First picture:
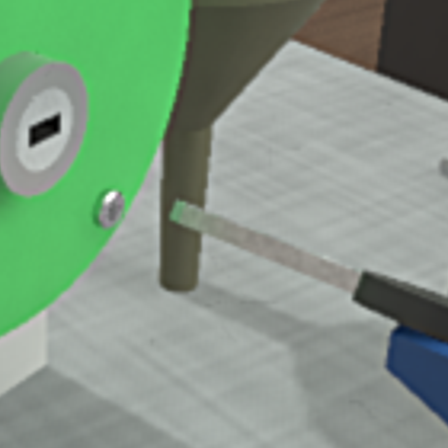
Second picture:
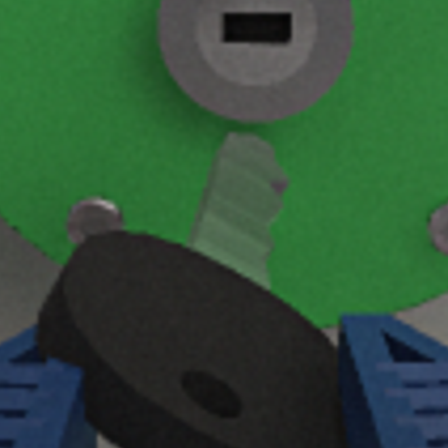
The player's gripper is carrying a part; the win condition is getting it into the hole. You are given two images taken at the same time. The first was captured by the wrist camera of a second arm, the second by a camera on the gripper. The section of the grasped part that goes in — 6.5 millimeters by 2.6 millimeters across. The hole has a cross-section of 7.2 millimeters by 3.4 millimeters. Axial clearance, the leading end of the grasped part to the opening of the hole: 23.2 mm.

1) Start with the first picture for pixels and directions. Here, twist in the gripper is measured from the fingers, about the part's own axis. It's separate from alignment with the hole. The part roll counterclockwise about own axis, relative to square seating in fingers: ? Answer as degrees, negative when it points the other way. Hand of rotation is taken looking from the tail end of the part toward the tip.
-30
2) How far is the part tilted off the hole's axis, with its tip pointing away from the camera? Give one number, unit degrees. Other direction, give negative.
3
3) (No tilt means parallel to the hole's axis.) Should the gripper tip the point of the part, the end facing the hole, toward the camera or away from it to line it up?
Toward the camera
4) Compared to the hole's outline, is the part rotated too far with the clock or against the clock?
with
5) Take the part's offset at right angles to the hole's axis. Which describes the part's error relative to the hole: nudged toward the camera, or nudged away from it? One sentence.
It's nudged away from the camera.
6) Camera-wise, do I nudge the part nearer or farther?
nearer
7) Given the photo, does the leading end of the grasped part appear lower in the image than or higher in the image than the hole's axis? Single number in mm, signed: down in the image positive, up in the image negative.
4
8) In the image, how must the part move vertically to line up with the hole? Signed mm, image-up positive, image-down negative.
+4 mm
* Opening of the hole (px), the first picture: (44, 129)
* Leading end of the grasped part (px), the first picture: (176, 209)
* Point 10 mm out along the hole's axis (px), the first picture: (99, 148)
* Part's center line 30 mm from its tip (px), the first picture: (374, 288)
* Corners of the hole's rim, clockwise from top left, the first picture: (28, 127), (60, 111), (60, 132), (28, 148)
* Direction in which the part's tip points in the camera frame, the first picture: [-0.69, -0.31, 0.66]
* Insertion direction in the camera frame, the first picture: [-0.73, -0.30, 0.62]
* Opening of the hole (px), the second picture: (255, 27)
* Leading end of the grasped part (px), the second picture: (255, 152)
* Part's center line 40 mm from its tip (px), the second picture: (207, 369)
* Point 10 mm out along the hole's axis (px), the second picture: (254, 53)
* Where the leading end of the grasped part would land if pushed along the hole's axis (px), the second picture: (259, 77)
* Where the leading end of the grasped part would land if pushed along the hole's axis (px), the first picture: (46, 161)
